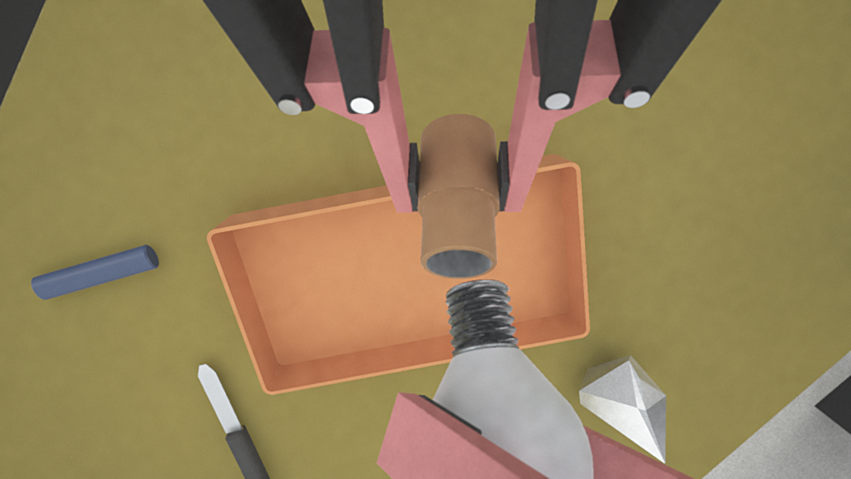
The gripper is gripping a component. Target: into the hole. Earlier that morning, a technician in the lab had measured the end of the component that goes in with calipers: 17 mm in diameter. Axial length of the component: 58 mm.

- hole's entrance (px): [458, 264]
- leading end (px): [476, 290]
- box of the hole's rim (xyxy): [426, 249, 491, 277]
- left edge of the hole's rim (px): [426, 264]
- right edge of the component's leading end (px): [505, 287]
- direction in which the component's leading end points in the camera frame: [-0.09, -0.89, 0.45]
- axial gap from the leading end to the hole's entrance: 9 mm
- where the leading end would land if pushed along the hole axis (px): [475, 258]

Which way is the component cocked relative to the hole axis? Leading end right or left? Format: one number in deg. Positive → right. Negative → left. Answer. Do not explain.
-7

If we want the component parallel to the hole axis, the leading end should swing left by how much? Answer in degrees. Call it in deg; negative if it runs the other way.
-7

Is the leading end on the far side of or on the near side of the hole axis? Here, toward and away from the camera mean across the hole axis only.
near side

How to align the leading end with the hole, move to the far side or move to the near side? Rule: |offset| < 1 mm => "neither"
far side

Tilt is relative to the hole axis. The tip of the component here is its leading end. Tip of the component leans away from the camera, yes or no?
No

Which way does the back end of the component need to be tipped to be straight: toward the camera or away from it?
The back end needs to be tipped toward the camera.

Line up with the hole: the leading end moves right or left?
left

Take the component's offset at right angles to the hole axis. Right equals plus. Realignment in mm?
-5 mm
